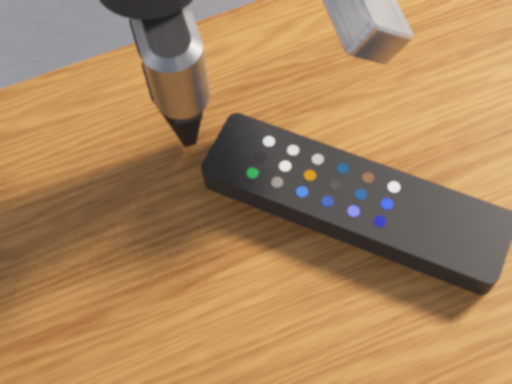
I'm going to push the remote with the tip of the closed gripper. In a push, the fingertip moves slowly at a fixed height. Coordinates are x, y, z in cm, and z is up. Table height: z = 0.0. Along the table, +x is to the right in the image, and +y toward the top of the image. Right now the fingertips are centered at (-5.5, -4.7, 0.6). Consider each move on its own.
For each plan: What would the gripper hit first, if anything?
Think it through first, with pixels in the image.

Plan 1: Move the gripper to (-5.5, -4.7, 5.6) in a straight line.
Path of the gripper's tip: (188, 140) to (177, 93)
Height above the table: 0.6 cm to 5.6 cm
Nothing is in the way.
Answer: Nothing

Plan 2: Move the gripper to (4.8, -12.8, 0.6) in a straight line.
Path of the gripper's tip: (188, 140) to (360, 255)
Height above the table: 0.6 cm to 0.6 cm
After 1.2 cm, a finger hits the remote at (211, 146).
Answer: The remote

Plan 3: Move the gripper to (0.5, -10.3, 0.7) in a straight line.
Path of the gripper's tip: (188, 140) to (284, 216)
Height above the table: 0.6 cm to 0.7 cm
After 1.2 cm, a finger hits the remote at (211, 148).
Answer: The remote
